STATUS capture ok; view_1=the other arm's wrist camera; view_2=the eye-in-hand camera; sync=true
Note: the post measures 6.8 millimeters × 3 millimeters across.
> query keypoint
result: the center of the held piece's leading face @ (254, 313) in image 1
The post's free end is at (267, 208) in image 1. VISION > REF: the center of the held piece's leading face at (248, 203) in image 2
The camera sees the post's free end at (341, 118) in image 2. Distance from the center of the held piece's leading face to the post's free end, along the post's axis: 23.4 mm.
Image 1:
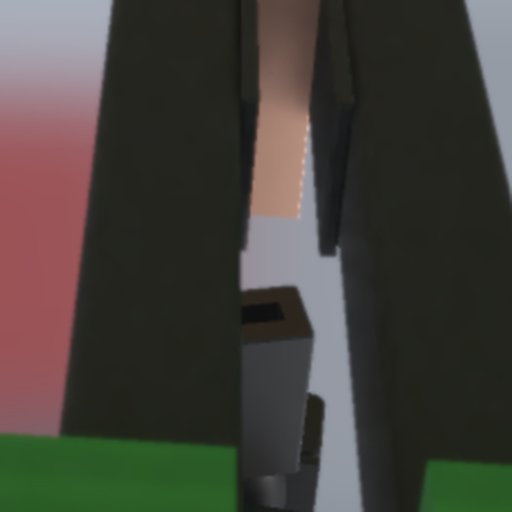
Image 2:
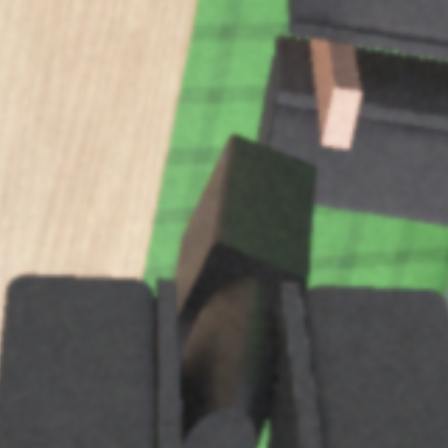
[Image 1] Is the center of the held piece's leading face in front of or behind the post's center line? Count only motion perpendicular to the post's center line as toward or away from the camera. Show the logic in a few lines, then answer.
Image 1: leading end at (254, 313), post at (267, 208)
Image 2: leading end at (248, 203), post at (341, 118)
Let g be the gap along the axis, d the offset away from image 1's camera, and s the offset to the right in image 1
s ≈ -0.4 mm
In image 1 it looks 12.9 mm out along the axis: 0.81 g - 0.58 d = 12.9
In image 2 it looks -10.2 mm across the axis (right is positive): -0.97 d - 0.25 s = -10.2
Solving: g = 23.5 mm, d = 10.6 mm
Answer: Behind

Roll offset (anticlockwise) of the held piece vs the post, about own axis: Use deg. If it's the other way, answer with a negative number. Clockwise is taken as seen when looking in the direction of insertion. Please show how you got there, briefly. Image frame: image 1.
Across its leading end, its midline runs from (201, 319) to (306, 308)
Matched to the post, that would run from (200, 310) to (308, 317)
So it's rolled about 13° clockwise
Answer: -13

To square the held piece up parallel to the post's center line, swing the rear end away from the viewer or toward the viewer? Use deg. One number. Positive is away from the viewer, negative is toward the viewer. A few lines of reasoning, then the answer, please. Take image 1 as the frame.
Leading end at (254, 313)
10 mm back along its center line: (248, 372)
If it were straight, that would be at (248, 376)
The difference has a component of 4.1 px away from the viewer
At about 5.36 px/mm, that's 4.1 / 5.36 = 0.8 mm
Its rear end leans asin(0.8 / 10) = 5° that way, so its leading end points toward the viewer
Answer: -5

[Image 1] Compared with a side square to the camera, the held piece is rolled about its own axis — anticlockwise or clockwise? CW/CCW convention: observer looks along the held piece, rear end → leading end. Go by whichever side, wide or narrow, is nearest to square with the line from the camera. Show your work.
Across its leading end, its midline runs from (201, 319) to (306, 308)
Square to the camera, that would run from (200, 307) to (308, 320)
So it's rolled about 17° clockwise
Answer: Clockwise

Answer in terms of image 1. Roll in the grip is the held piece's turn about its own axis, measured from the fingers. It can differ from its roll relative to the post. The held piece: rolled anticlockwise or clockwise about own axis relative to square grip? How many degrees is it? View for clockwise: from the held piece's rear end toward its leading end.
19° clockwise

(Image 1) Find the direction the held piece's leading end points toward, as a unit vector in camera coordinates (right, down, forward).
[0.04, -0.85, -0.52]

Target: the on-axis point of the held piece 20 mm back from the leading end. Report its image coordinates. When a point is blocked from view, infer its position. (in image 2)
(236, 299)

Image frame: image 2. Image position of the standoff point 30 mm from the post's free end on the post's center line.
(359, 246)

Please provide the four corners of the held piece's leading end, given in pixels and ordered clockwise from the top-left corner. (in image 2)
(231, 129), (319, 165), (265, 274), (179, 240)

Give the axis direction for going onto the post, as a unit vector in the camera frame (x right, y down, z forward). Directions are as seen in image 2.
[0.05, -0.47, 0.88]

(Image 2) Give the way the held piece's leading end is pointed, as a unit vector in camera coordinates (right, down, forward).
[0.13, -0.45, 0.88]

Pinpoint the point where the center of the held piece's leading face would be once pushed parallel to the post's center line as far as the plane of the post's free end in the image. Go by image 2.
(244, 107)

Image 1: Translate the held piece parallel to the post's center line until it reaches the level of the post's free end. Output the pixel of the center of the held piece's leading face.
(268, 154)

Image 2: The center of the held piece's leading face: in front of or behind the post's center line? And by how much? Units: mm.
2.5 mm in front

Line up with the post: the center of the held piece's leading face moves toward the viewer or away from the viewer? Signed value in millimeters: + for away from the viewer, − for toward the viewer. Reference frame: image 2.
2.5

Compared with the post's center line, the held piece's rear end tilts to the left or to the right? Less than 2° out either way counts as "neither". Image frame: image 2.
Left

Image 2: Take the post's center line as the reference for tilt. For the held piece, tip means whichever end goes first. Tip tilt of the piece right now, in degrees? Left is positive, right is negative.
-4°
